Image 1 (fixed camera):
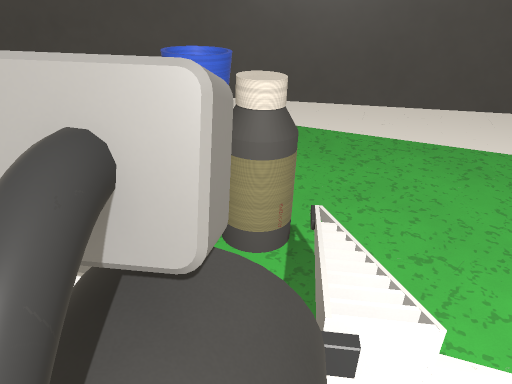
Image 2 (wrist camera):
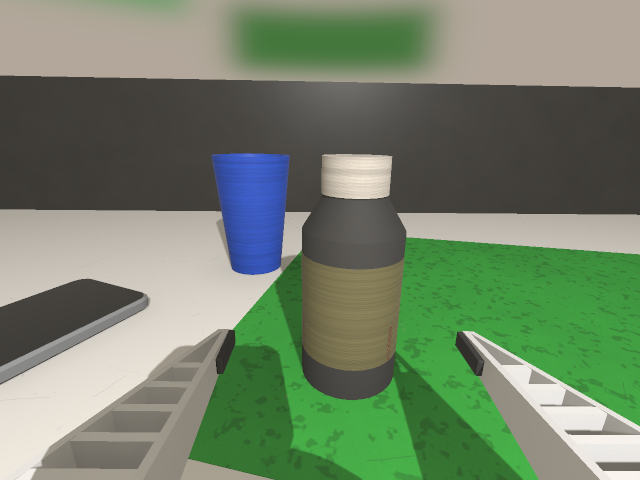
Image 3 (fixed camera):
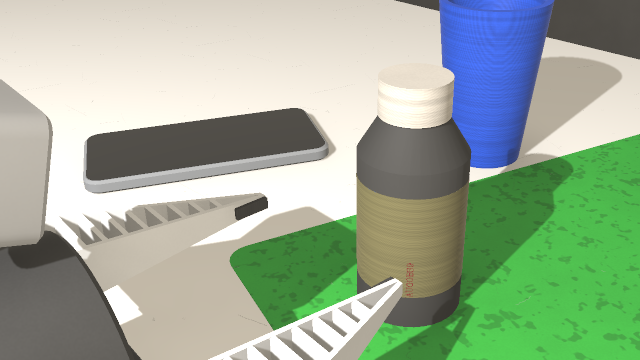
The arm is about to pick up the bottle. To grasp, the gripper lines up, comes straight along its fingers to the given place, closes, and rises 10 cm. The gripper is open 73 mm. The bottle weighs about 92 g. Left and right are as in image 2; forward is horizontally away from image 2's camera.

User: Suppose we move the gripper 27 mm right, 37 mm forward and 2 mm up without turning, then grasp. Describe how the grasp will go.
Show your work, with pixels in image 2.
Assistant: Open fingertips: [318, 283] and [484, 284]
Their height above the table: 46 mm
Way in: a finger hits the bottle at [317, 300].
Answer: A finger hits the bottle on the way in.
